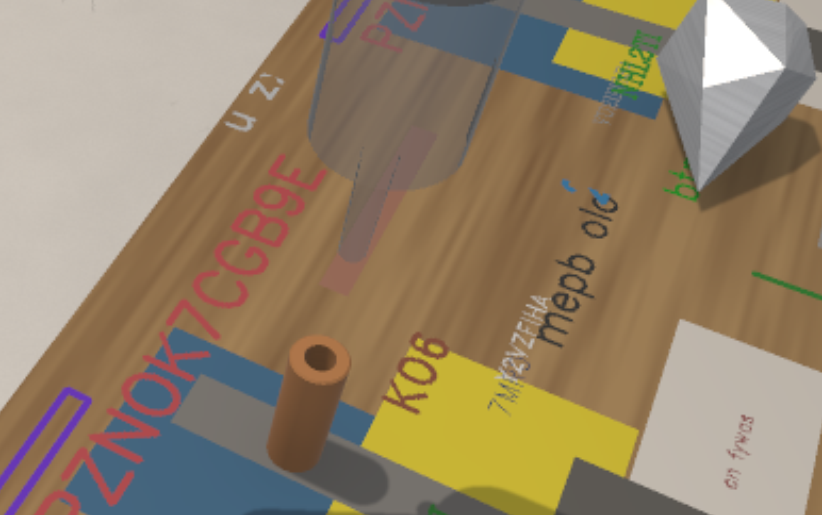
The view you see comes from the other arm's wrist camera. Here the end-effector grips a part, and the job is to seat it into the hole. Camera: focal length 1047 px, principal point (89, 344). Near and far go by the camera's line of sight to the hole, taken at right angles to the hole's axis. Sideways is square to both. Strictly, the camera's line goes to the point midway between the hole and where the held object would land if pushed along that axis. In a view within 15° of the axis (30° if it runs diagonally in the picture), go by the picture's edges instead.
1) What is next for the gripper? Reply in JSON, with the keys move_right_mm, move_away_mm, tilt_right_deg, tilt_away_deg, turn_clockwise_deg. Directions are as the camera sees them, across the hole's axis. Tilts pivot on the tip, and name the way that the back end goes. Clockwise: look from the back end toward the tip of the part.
{"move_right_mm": 0.0, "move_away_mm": 0.0, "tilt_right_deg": 0, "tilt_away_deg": 0, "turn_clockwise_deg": 0}

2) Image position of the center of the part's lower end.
(351, 252)

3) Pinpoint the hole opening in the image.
(320, 357)

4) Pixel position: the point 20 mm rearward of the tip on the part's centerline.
(380, 154)

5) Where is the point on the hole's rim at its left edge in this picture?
(304, 353)

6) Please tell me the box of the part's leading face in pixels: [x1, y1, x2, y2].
[338, 242, 365, 262]

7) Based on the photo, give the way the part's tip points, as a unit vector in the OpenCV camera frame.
[0.01, 0.59, 0.80]

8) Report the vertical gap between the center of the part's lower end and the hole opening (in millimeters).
27

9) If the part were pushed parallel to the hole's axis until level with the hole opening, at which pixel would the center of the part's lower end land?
(320, 358)
